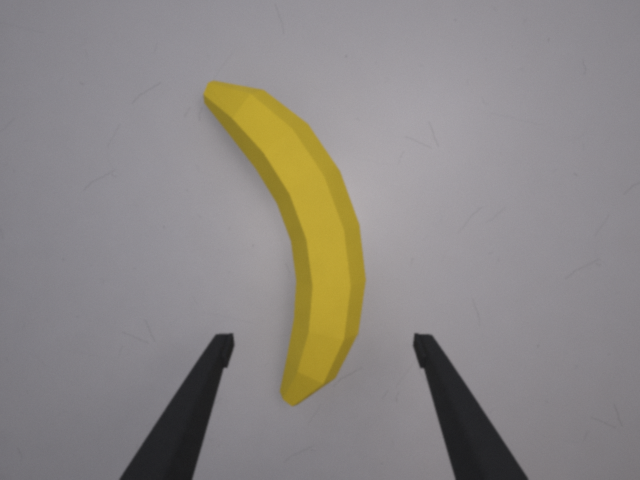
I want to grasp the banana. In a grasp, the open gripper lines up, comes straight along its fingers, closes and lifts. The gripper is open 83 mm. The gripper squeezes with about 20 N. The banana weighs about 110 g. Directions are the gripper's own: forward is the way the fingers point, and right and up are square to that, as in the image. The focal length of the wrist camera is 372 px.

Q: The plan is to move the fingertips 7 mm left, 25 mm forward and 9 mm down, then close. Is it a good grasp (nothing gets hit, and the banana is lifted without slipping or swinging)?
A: Yes.
